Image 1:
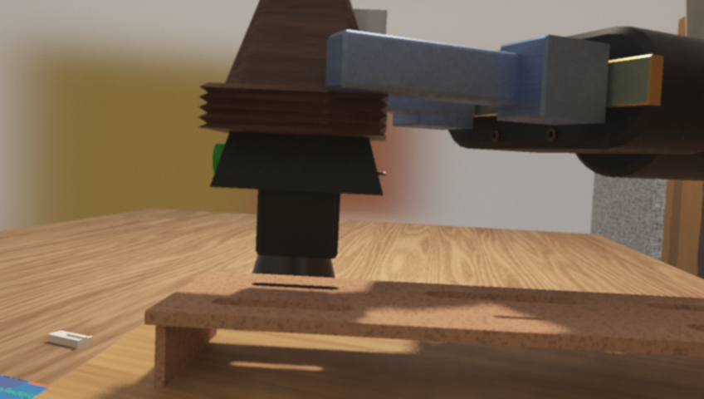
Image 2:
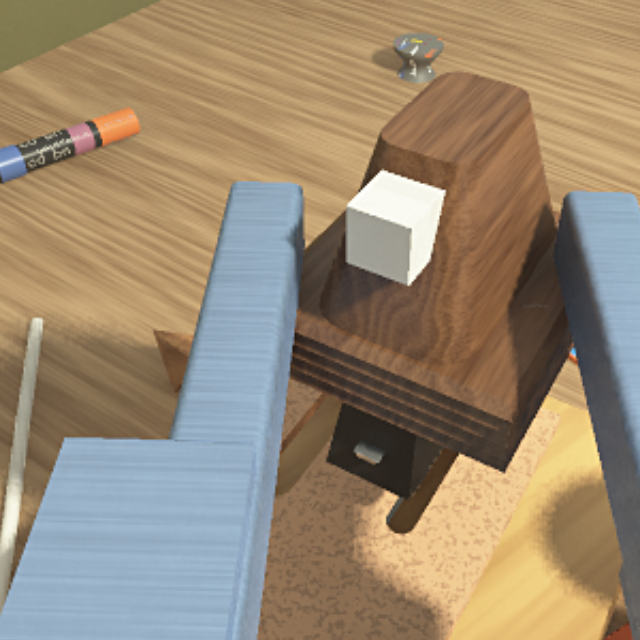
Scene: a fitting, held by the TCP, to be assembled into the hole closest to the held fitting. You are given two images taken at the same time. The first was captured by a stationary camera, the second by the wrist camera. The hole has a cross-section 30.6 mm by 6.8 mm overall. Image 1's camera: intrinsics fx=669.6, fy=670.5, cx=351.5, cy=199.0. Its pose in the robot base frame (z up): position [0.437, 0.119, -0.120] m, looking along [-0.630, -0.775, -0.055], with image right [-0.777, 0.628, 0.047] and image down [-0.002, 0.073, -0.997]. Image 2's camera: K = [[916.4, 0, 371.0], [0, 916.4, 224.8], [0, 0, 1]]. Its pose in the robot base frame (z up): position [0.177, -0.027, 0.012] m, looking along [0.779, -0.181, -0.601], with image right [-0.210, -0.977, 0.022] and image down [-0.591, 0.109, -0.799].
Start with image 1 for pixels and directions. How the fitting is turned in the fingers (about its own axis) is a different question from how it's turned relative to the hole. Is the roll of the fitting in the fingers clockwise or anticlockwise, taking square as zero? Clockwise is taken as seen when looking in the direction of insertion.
Clockwise
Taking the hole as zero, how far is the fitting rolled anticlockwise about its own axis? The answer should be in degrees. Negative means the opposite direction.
0.0
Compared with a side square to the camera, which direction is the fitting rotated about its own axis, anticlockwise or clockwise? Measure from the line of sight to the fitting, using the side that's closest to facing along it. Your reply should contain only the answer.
Clockwise
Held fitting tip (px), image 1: [296, 256]
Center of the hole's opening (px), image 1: [295, 286]
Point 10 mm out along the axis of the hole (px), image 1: [296, 257]
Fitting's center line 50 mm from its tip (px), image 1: [302, 111]
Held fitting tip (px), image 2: [427, 453]
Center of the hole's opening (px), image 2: [424, 483]
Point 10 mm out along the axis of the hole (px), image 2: [427, 455]
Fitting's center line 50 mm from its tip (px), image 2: [442, 286]
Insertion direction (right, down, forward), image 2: [-0.02, 0.80, 0.60]
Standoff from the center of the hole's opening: 10.5 mm
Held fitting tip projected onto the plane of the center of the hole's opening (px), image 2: [424, 482]
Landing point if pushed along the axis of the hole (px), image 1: [295, 286]
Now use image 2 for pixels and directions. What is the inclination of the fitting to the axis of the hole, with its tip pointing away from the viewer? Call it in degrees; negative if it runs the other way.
0.0
